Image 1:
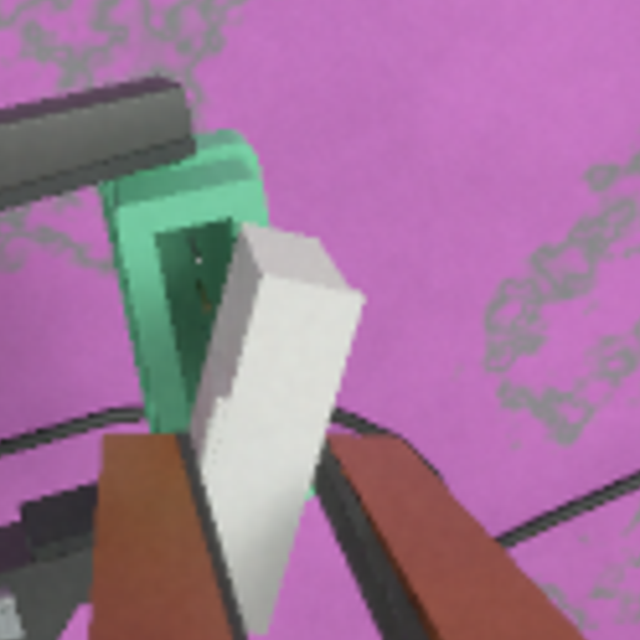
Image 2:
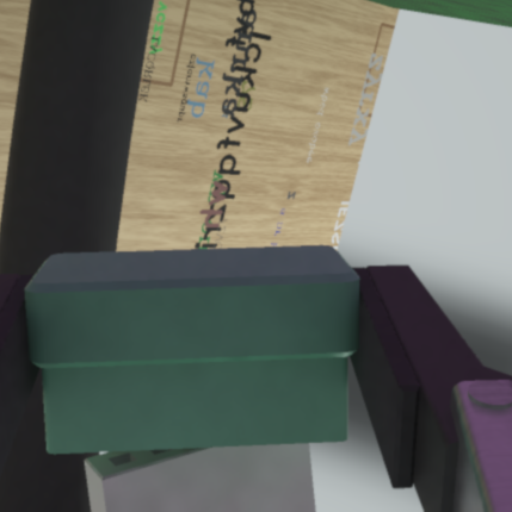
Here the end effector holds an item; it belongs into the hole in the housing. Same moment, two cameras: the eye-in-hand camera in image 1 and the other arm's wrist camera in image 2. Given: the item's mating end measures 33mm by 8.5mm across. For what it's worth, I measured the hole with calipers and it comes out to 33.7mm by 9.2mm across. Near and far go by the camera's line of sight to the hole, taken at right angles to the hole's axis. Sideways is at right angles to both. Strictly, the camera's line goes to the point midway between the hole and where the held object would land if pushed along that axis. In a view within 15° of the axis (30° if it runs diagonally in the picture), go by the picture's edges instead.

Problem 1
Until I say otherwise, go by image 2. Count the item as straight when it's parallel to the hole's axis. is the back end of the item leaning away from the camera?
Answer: no
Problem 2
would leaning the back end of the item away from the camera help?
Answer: yes
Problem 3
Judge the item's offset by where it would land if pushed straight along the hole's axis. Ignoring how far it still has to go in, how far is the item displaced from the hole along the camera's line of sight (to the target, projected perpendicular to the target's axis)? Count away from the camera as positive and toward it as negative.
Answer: +2 mm
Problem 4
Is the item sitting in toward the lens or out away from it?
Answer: out
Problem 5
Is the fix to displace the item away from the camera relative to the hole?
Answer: No
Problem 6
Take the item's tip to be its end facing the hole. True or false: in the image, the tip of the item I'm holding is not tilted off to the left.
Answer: False
